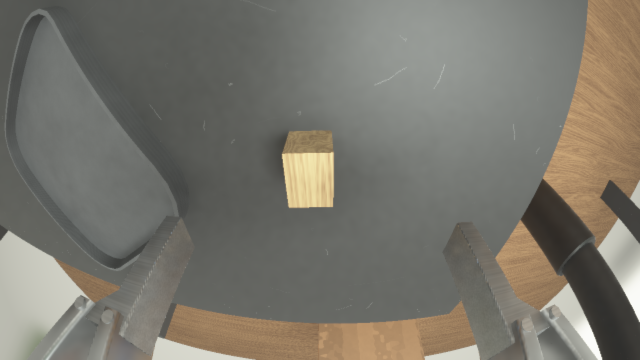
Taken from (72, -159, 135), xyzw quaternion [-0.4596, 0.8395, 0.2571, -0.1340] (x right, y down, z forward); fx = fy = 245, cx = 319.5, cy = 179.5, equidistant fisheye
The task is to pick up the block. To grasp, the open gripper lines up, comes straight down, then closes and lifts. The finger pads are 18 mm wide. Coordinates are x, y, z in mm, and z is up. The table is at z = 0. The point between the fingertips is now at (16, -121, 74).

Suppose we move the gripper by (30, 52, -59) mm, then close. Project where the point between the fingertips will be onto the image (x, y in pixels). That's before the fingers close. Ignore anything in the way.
(221, 166)

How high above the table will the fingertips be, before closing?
15 mm

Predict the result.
A finger hits the block on the way in.

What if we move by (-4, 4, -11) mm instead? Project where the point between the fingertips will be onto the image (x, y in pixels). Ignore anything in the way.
(316, 230)

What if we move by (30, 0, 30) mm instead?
(241, 263)
